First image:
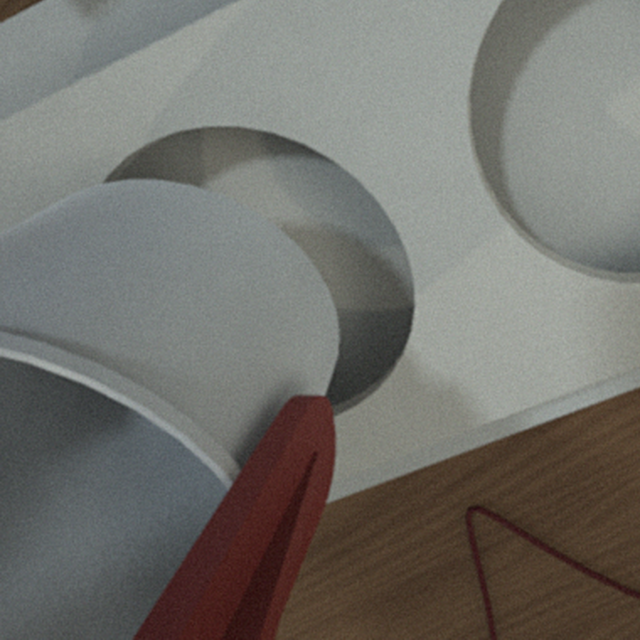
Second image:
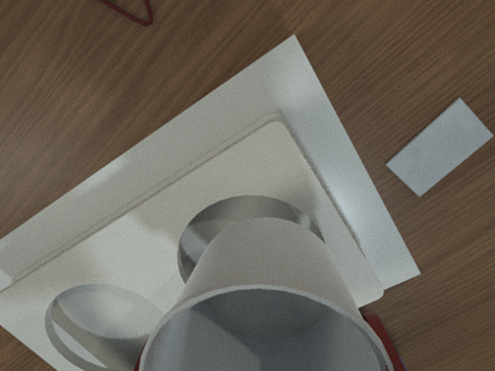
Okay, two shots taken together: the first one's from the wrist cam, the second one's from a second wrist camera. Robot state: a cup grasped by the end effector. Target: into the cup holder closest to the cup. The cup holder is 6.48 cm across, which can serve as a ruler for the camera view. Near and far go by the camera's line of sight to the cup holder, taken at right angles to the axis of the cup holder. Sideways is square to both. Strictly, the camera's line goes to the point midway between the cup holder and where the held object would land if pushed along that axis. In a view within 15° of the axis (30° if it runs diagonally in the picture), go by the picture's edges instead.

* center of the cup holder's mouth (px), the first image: (249, 290)
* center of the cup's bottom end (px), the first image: (183, 322)
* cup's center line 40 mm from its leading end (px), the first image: (29, 511)
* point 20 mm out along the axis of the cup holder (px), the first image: (199, 340)
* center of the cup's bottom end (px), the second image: (266, 282)
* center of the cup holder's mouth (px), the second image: (251, 263)
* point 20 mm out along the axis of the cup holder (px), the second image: (250, 297)
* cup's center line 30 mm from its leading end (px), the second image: (264, 343)
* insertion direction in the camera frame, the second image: [0.03, -0.38, 0.92]
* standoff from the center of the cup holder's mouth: 13.2 mm
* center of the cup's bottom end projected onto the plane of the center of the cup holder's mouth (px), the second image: (266, 261)
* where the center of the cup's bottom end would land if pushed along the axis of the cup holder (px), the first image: (218, 291)
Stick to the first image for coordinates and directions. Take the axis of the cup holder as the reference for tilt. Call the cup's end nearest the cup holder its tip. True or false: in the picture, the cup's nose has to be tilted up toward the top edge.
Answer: False
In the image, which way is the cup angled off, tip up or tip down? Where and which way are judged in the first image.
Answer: Tip up
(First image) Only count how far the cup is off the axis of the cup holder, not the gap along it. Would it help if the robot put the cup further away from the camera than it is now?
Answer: No
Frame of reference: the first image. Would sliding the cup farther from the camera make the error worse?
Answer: Yes
